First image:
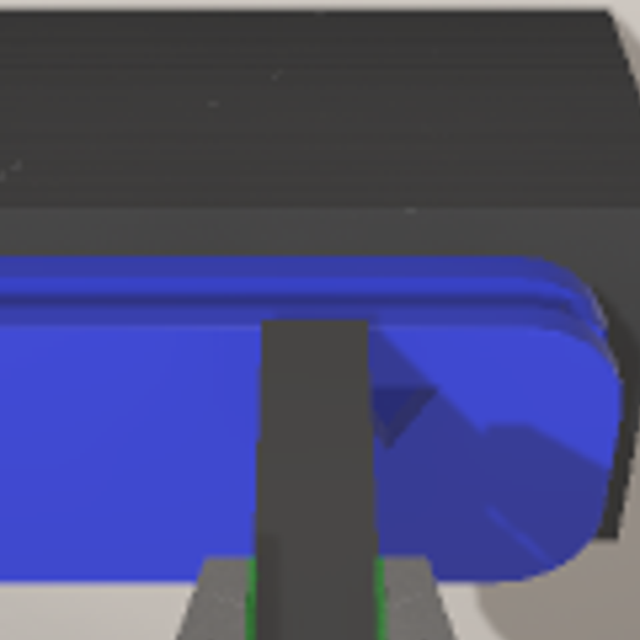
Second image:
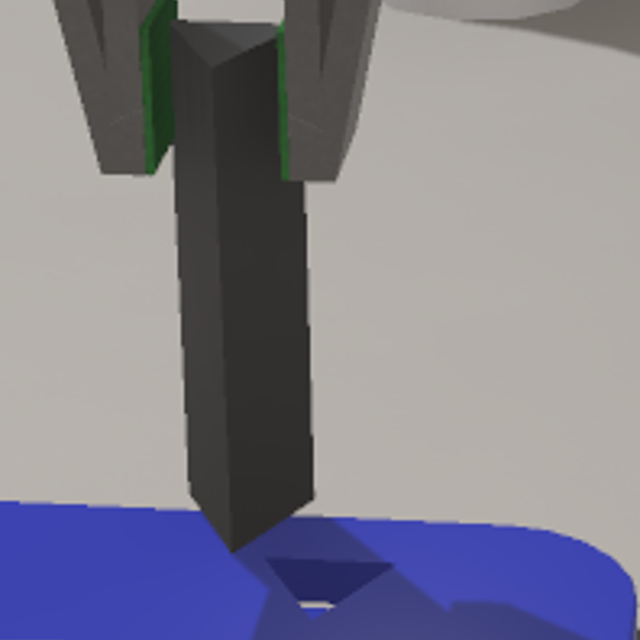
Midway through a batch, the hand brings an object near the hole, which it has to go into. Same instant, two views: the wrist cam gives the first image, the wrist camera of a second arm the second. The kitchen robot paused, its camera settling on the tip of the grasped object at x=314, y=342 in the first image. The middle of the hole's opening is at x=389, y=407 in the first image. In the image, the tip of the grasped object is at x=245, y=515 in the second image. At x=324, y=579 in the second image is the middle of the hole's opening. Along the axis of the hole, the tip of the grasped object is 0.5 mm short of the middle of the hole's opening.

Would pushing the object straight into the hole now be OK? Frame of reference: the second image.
No. Swing the object's back end 2.3° to the far side, pivoting on its tip. Move the object 7.8 mm right and 13.2 mm to the near side. Then guide it straight in.
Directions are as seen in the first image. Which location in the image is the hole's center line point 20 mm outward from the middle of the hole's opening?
x=395, y=515
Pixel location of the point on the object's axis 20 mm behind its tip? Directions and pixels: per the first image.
x=314, y=454
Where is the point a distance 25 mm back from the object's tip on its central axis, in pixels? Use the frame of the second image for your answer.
x=236, y=300
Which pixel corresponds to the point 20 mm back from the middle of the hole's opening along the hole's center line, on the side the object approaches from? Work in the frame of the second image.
x=319, y=400
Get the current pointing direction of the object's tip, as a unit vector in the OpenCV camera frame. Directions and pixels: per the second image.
[0.00, 0.91, 0.41]
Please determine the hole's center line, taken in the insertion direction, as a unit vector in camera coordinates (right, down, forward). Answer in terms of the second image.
[0.00, 0.93, 0.38]
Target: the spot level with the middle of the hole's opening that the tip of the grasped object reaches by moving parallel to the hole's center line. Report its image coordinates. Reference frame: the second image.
x=245, y=519
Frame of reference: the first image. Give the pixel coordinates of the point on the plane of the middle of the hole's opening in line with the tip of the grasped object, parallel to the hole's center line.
x=314, y=340
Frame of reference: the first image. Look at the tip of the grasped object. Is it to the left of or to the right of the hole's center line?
left
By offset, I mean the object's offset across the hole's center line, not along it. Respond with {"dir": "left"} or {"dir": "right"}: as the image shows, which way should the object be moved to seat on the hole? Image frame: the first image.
{"dir": "right"}
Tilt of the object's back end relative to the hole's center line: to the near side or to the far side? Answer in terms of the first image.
far side
